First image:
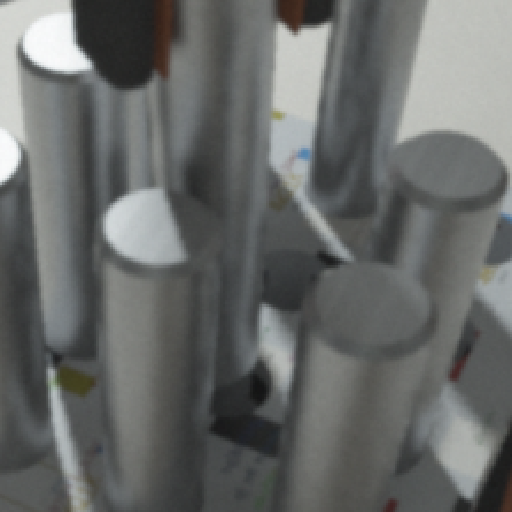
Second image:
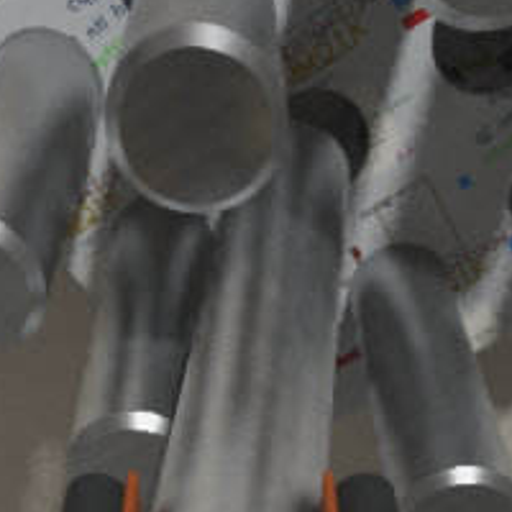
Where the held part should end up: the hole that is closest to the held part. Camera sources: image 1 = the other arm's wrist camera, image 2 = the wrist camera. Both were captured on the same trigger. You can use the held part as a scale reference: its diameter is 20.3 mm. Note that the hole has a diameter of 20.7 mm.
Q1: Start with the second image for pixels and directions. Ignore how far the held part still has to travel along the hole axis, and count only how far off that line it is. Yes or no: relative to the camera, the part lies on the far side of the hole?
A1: No

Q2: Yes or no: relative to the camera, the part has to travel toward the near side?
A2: No

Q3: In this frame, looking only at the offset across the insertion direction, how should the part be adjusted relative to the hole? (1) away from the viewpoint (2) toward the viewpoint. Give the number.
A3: 1

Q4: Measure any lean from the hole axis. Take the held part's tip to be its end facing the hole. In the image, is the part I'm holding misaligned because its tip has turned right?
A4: Yes

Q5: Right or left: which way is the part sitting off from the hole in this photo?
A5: left

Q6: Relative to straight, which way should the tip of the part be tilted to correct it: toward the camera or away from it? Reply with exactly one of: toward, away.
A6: away
